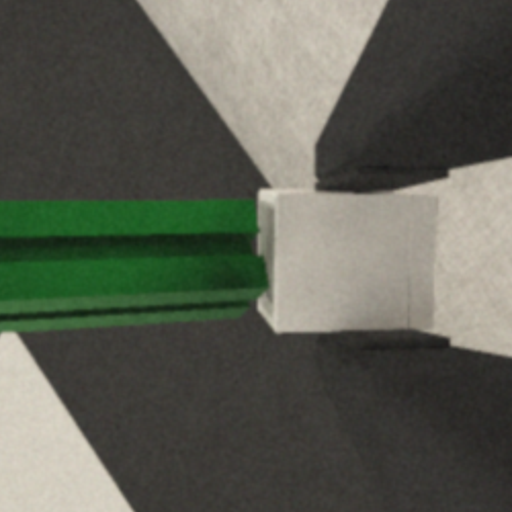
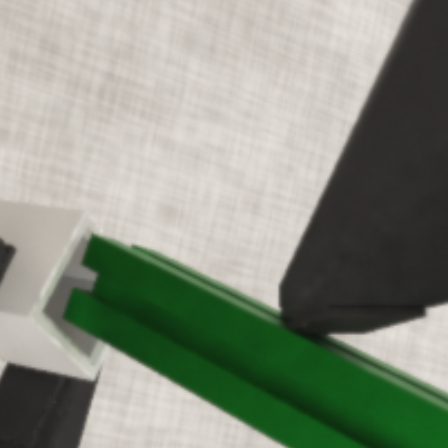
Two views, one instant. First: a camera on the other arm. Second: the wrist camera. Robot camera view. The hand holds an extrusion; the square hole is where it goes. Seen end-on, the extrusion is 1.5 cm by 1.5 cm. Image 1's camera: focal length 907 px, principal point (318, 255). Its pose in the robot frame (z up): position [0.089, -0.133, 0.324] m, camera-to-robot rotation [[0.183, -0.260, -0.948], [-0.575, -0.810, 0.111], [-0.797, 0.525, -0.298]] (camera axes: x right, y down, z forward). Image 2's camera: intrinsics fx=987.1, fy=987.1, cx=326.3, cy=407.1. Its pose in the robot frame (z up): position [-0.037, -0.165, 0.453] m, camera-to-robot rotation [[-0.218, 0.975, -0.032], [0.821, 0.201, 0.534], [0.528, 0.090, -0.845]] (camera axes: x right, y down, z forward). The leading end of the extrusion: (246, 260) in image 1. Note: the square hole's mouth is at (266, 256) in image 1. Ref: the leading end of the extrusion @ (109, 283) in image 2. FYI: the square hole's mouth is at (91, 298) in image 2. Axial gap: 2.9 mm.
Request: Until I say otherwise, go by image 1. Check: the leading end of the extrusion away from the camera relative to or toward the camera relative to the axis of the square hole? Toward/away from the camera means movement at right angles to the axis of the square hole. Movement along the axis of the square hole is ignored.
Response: away

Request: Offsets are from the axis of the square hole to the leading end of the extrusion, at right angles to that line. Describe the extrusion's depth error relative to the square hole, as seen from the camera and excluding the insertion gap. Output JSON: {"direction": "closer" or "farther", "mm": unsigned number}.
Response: {"direction": "farther", "mm": 3.1}

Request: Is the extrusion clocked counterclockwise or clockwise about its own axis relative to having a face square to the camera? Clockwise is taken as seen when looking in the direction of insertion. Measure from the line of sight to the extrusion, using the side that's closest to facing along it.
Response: counterclockwise

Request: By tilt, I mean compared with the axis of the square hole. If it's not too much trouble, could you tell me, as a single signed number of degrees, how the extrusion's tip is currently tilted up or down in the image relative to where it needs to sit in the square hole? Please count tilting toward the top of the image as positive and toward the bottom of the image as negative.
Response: +2°

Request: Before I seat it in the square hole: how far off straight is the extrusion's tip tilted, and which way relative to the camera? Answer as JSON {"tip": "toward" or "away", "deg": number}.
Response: {"tip": "away", "deg": 15}

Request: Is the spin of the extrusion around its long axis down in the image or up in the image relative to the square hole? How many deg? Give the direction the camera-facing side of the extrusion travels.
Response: up, 27°

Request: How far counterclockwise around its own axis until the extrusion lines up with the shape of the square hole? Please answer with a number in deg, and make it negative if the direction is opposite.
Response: -27

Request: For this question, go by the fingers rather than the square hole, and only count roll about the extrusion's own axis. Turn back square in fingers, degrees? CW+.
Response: -3°

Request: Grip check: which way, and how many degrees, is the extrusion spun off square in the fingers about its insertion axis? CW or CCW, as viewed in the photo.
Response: CW 3°
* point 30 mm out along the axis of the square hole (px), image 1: (75, 256)
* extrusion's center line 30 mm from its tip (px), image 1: (60, 266)
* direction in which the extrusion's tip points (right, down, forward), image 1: [0.90, -0.03, 0.44]
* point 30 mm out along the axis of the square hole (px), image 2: (240, 324)
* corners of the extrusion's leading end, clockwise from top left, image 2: (91, 232), (154, 249), (125, 328), (61, 318)
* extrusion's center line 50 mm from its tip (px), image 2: (334, 402)
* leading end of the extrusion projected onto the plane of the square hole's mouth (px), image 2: (96, 280)
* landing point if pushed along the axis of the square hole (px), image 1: (263, 260)
